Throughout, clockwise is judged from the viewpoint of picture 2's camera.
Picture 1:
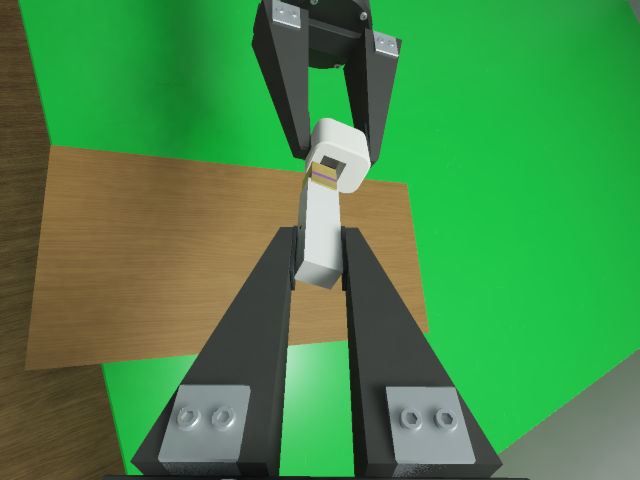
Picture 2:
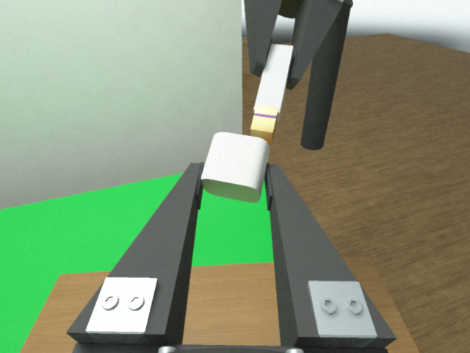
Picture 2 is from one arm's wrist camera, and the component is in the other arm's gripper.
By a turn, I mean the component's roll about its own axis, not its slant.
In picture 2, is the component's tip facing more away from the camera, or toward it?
toward

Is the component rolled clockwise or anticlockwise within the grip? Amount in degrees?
23.2 deg anticlockwise
